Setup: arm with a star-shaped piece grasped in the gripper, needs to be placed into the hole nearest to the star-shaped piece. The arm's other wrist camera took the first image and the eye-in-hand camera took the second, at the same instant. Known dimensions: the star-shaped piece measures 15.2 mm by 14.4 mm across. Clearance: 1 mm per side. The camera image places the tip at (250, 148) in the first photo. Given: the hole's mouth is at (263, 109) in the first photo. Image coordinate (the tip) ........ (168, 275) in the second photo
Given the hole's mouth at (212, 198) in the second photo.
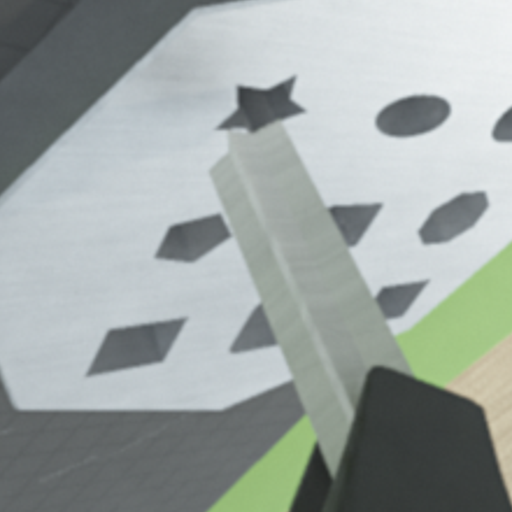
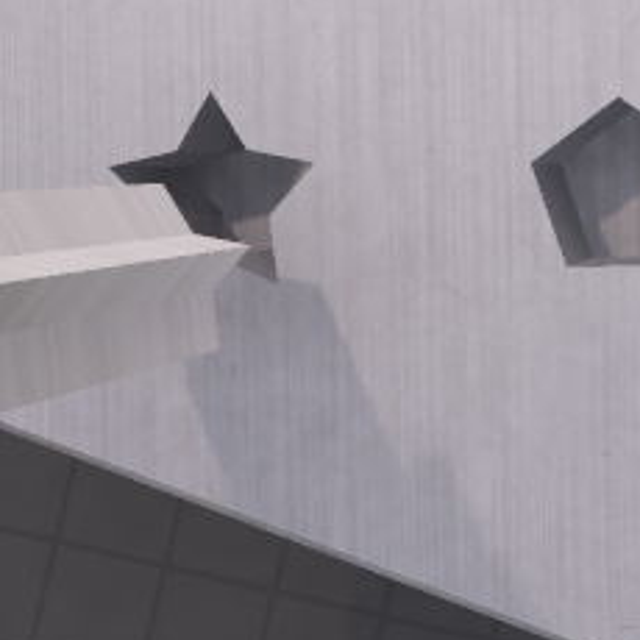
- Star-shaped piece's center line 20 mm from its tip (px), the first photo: (290, 233)
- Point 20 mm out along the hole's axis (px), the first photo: (300, 187)
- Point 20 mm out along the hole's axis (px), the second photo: (127, 201)
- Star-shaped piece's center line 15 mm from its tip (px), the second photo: (87, 288)
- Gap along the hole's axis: 10.7 mm
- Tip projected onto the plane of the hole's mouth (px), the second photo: (211, 268)
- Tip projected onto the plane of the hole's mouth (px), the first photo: (232, 107)
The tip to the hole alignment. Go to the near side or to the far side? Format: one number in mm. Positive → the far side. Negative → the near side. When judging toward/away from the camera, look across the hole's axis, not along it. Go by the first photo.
+4.2
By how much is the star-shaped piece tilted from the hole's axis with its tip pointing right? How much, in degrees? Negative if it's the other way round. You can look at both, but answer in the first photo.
-1
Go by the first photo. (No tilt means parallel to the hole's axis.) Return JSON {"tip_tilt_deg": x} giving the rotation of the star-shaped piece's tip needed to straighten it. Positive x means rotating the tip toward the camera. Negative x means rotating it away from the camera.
{"tip_tilt_deg": 3}
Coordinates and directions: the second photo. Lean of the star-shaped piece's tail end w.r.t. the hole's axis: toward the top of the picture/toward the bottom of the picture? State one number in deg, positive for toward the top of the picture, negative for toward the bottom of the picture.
-1
